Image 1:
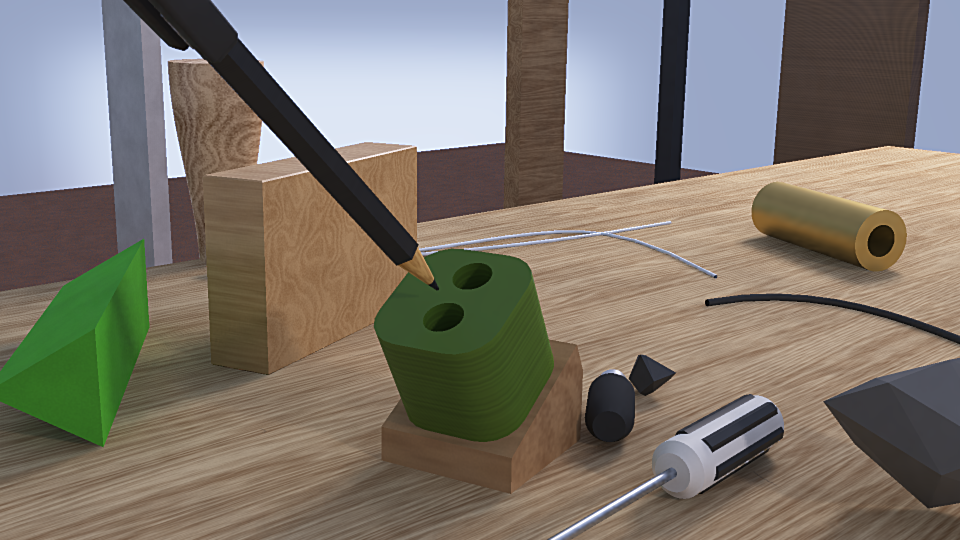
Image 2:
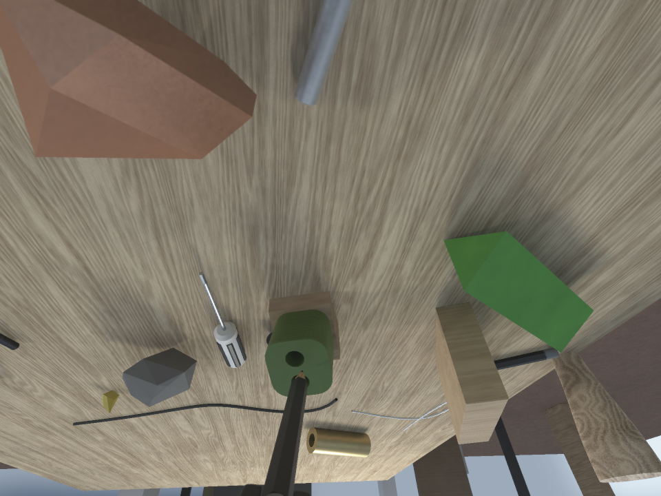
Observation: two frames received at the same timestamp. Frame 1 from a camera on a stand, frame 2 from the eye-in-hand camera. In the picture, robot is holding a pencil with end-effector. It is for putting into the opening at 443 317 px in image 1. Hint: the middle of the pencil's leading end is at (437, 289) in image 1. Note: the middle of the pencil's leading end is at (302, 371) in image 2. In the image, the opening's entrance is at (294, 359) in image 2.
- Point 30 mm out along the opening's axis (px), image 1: (417, 238)
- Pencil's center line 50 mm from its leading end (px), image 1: (351, 193)
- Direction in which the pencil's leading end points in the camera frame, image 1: [0.44, 0.53, 0.73]
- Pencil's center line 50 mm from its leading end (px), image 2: (294, 408)
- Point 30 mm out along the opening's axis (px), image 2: (287, 393)
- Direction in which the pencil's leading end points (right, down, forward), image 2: [-0.01, 0.01, 1.00]
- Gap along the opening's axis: 5 mm
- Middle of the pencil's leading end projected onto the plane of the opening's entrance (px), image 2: (303, 366)
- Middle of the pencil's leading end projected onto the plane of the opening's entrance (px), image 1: (441, 300)

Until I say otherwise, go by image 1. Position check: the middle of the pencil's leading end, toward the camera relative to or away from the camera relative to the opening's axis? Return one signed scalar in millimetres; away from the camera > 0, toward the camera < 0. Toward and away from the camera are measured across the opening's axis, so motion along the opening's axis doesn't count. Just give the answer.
+8

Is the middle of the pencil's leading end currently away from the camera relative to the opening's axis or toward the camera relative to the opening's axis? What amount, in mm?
Away, 8 mm

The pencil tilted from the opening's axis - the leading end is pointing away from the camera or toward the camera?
Away

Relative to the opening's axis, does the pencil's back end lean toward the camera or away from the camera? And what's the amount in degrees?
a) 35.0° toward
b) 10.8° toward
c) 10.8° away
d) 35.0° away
b

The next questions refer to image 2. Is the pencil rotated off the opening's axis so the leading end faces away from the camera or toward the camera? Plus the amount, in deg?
Away, 19.5°

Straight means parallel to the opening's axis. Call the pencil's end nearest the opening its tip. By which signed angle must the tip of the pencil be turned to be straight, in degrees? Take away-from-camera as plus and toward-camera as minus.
-19.5°

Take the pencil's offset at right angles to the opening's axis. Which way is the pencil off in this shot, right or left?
It's off to the right.

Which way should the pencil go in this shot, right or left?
It should go left.
